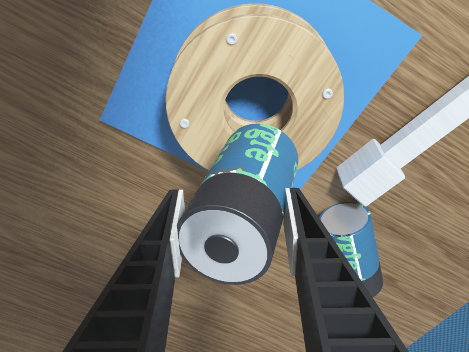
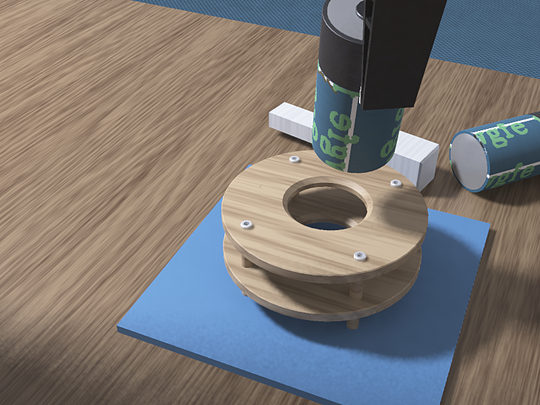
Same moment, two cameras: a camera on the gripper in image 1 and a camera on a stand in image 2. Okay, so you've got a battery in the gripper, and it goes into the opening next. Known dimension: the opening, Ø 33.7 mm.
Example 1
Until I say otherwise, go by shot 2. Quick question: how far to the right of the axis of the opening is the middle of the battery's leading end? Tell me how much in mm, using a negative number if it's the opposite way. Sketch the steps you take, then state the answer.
Tip at (353, 142), opening at (327, 201)
Gap along the axis ≈ 28.6 mm
Pushed straight in, it lands at (348, 200)
Its miss has a component of 20.5 px to the right
Scale that way ≈ 2.41 px/mm
Offset = 20.5 / 2.41 = 8.5 mm
So: 8.5
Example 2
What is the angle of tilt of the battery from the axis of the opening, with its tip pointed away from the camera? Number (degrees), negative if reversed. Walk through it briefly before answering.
If it were straight, the battery would be seen about 58° from end-on
It's seen about 44° from end-on
Its back end leans 58 - 44 = 14° nearer to the camera, so its tip points further from the camera
So: 14
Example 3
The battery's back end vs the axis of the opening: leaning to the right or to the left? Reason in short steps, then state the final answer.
Tip at (353, 142)
20 mm back along its center line: (359, 104)
If it were straight, that would be at (357, 96)
The difference has a component of 2.0 px to the right
At about 2.7 px/mm, that's 2.0 / 2.7 = 0.7 mm
Its back end leans asin(0.7 / 20) = 2° that way, so its tip points to the left
So: right
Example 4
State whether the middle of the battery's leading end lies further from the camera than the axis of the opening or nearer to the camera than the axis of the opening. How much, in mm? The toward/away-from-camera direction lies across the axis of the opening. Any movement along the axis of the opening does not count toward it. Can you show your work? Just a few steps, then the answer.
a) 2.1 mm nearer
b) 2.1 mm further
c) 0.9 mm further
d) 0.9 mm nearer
Shot 2: tip at (353, 142), opening at (327, 201)
Shot 1: tip at (260, 157), opening at (258, 111)
Let g be the gap along the axis, d the offset away from shot 2's camera, and s the offset to the right in shot 2
s ≈ 8.5 mm
In shot 2 it looks 24.1 mm out along the axis: 0.8 g + 0.6 d - 0.01 s = 24.1
In shot 1 it looks -1.0 mm across the axis (right is positive): 0.94 d - 0.35 s = -1.0
Solving: g = 28.7 mm, d = 2.1 mm
So: b
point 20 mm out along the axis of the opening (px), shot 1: (260, 130)
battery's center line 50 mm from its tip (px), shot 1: (230, 227)
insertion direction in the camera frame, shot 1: [0.00, -0.55, 0.84]
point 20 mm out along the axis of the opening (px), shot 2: (330, 161)
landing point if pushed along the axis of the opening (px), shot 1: (258, 127)
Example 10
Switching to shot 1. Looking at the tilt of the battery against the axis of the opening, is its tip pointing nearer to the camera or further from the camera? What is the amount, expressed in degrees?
further, 3°
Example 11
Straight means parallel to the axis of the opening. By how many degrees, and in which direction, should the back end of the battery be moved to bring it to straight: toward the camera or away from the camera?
3°, away from the camera
